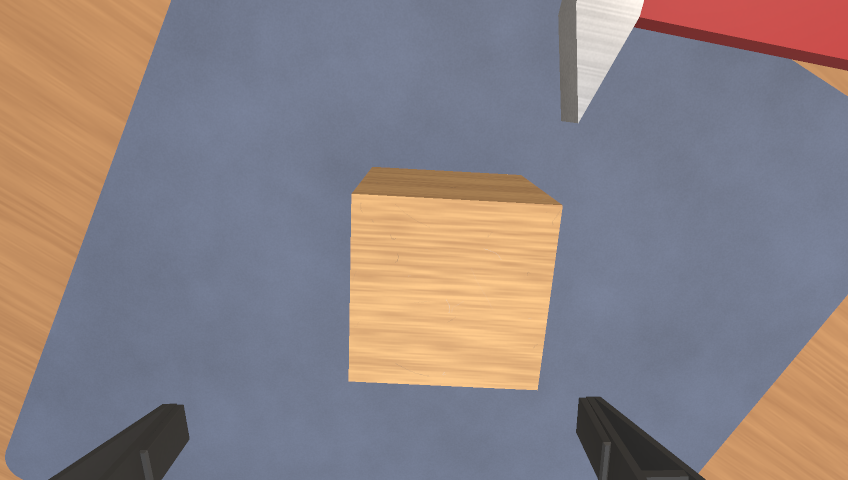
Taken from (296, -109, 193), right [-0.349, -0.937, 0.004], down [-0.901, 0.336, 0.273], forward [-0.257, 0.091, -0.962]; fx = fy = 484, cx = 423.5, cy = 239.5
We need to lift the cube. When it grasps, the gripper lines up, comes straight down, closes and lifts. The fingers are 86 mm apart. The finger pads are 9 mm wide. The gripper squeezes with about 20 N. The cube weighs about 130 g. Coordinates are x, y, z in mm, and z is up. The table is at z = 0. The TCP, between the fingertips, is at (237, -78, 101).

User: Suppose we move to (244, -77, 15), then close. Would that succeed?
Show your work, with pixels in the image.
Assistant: Open fingertips: (279, 266) and (501, 262)
Their height above the table: 15 mm
Way in: a finger hits the cube at (529, 295).
Answer: No.

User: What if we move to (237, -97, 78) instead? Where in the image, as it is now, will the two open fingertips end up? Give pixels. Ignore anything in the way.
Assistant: (293, 344) and (620, 338)

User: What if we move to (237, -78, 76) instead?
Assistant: (230, 362) and (548, 357)
